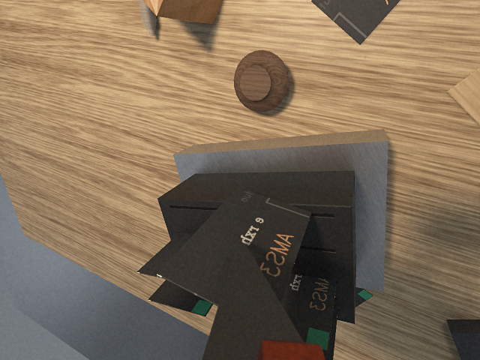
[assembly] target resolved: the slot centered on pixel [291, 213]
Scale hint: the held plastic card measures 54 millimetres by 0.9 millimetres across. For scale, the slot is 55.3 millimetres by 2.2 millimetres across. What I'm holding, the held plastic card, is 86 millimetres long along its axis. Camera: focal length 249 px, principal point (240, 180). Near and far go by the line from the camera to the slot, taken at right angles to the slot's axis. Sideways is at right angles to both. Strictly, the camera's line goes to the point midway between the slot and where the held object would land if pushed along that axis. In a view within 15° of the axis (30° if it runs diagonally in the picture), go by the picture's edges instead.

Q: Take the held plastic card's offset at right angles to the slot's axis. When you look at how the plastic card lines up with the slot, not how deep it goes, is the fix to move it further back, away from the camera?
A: Yes
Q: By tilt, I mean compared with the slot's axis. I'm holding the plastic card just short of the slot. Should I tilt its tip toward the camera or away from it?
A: Away from the camera.
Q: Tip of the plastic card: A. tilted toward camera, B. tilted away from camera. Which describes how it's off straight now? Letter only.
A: A
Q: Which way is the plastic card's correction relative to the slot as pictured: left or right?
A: Right
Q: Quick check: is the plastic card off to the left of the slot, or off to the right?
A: It's off to the left.
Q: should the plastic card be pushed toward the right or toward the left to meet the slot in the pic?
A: toward the right
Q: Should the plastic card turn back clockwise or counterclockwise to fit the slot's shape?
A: counterclockwise
